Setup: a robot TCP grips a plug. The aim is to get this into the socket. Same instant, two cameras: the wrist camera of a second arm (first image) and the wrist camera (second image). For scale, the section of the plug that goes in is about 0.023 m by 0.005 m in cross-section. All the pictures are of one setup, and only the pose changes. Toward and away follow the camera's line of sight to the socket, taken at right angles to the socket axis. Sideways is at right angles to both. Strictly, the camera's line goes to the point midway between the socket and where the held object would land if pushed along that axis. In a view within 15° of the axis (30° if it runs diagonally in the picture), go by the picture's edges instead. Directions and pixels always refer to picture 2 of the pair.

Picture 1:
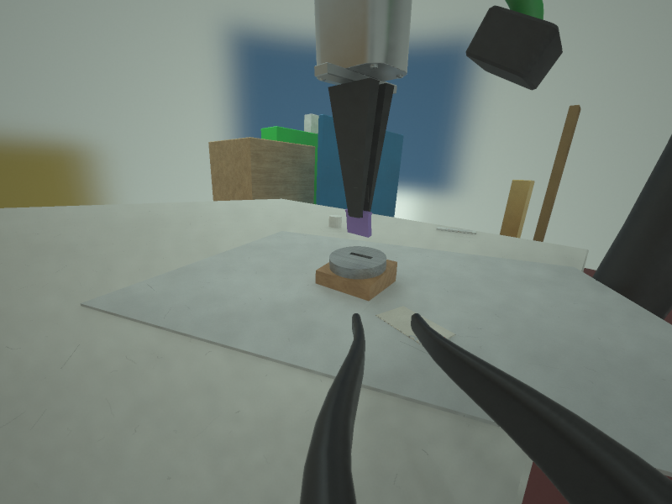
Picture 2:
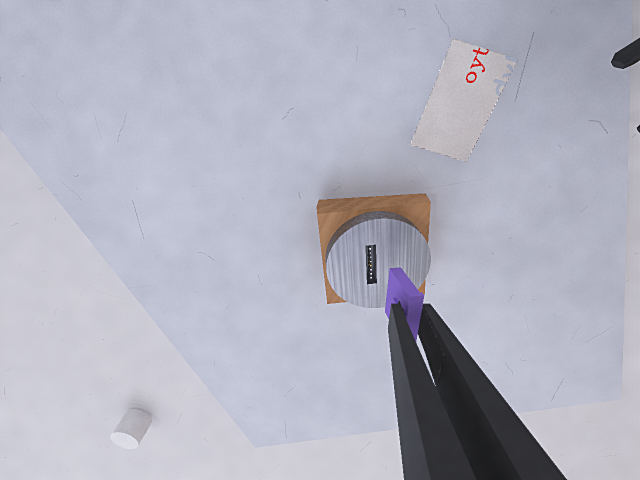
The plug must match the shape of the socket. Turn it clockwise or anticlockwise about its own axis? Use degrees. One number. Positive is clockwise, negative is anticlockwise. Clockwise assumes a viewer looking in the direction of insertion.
-6
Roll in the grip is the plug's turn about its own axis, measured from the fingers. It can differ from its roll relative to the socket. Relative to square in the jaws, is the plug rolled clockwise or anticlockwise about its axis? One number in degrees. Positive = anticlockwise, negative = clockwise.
0
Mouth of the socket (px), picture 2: (371, 265)
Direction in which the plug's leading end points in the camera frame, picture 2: [-0.15, -0.43, 0.89]
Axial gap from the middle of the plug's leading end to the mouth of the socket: 23 mm

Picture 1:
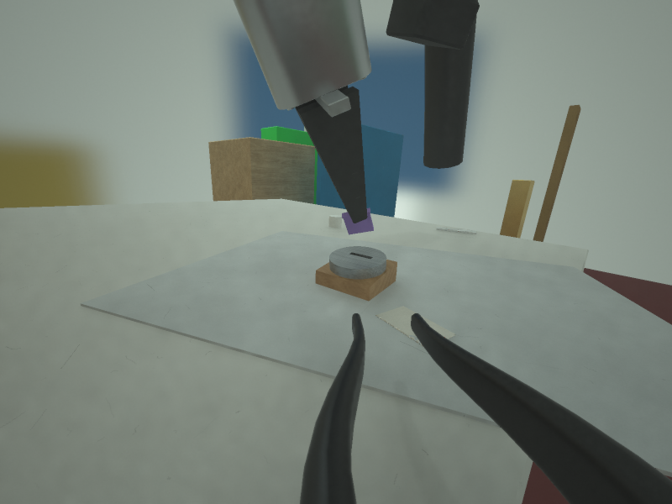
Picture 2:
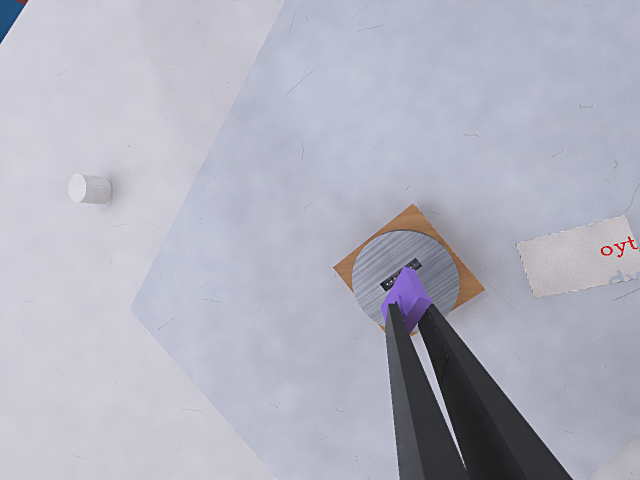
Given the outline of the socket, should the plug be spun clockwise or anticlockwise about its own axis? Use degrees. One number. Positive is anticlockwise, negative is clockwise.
-26
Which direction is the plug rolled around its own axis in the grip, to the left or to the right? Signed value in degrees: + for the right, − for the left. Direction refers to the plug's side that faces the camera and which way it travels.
20
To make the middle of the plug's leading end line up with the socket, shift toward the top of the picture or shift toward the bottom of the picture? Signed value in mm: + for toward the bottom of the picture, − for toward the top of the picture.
0
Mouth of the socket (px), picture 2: (400, 275)
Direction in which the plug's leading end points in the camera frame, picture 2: [0.00, -0.47, 0.88]
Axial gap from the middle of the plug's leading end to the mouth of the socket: 24 mm

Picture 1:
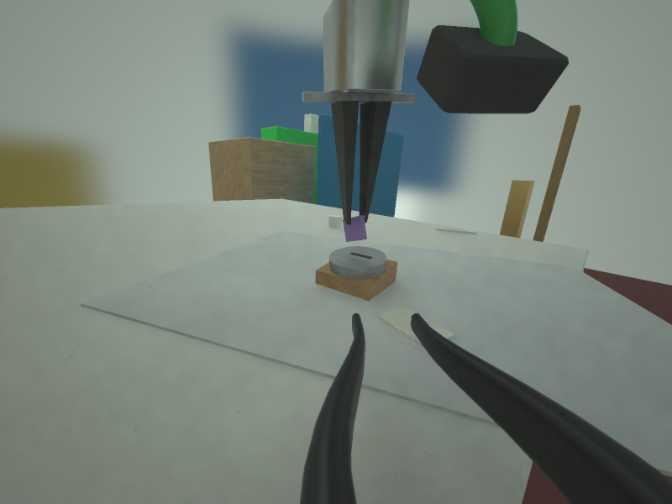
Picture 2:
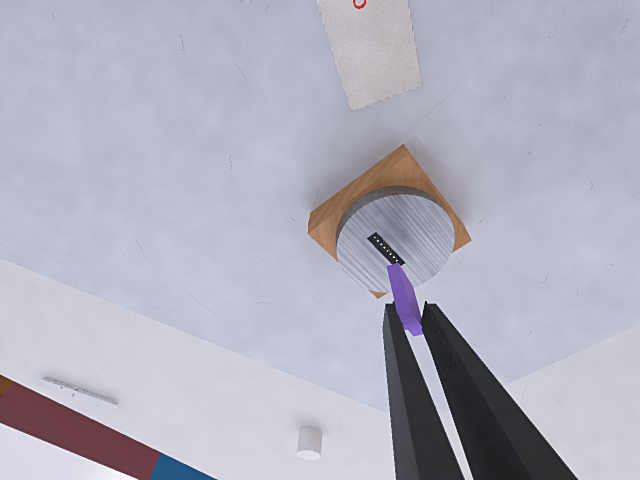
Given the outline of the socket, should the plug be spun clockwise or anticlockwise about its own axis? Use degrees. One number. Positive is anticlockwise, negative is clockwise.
13
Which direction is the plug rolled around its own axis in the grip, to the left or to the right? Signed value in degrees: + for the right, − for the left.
-28
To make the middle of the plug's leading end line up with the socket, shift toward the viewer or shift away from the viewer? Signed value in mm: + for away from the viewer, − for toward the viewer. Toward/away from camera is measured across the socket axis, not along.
-5
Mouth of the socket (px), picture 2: (386, 251)
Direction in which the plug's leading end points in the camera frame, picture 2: [-0.06, -0.79, 0.61]
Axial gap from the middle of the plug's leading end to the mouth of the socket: 14 mm

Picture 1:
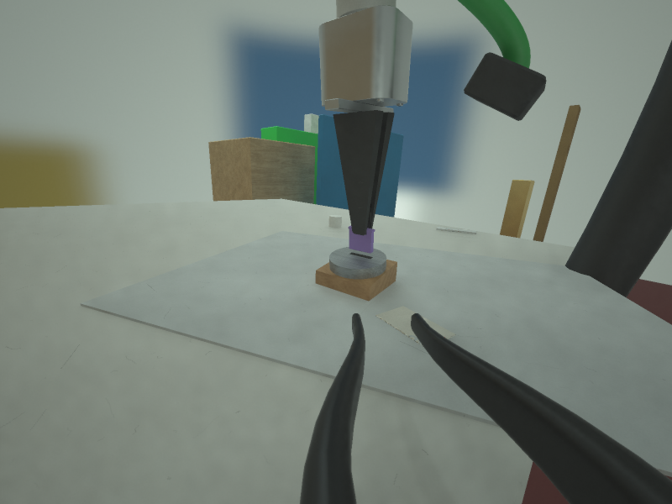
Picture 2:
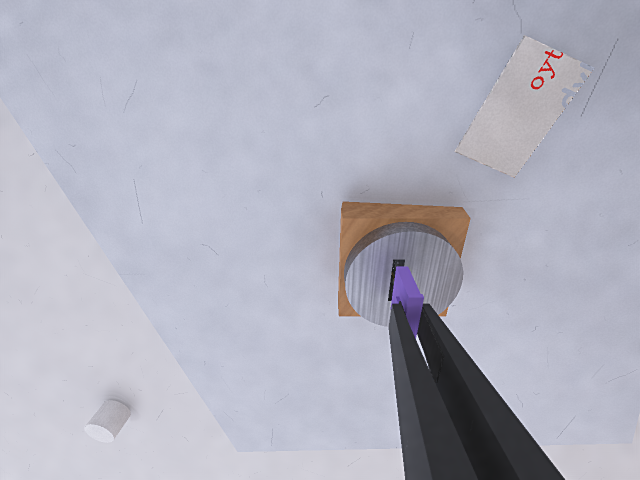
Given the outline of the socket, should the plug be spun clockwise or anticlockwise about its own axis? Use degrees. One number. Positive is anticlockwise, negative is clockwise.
0
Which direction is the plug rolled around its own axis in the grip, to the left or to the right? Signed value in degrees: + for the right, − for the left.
0
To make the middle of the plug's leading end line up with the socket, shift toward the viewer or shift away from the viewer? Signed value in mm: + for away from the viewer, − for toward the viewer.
0
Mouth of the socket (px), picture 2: (396, 281)
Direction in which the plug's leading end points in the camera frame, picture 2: [0.00, -0.47, 0.88]
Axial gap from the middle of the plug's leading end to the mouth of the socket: 5 mm
